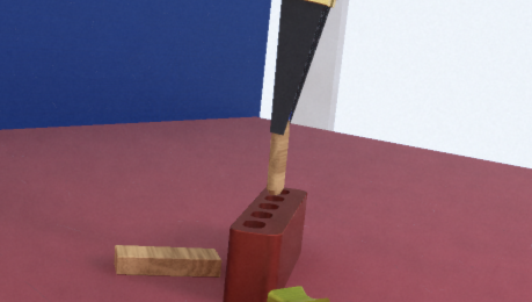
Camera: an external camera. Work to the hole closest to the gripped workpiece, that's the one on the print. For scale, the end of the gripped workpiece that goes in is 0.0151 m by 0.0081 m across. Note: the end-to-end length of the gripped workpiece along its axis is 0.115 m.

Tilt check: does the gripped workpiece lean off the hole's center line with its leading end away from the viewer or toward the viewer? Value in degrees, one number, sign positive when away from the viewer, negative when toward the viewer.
5

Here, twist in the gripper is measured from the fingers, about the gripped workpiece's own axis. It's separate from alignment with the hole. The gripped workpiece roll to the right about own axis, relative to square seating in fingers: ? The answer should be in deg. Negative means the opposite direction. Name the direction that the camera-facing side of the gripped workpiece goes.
-21

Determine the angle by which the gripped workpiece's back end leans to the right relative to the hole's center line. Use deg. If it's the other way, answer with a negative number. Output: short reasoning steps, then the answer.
Leading end at (274, 193)
30 mm back along its center line: (278, 149)
If it were straight, that would be at (279, 149)
The difference has a component of 0.5 px to the left
At about 1.53 px/mm, that's 0.5 / 1.53 = 0.3 mm
Its back end leans asin(0.3 / 30) = 1° that way, so its leading end points to the right
Final answer: -1

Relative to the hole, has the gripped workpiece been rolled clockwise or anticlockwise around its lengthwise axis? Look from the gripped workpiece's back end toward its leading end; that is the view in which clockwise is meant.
Clockwise

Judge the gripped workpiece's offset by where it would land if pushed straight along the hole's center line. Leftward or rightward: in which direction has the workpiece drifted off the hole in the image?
Rightward

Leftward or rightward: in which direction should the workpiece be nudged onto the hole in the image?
Leftward
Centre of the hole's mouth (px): (261, 214)
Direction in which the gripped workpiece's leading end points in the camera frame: [-0.11, 0.95, 0.30]
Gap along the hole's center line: 14.4 mm
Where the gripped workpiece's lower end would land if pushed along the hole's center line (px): (272, 214)
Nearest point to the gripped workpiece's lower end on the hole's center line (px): (264, 193)
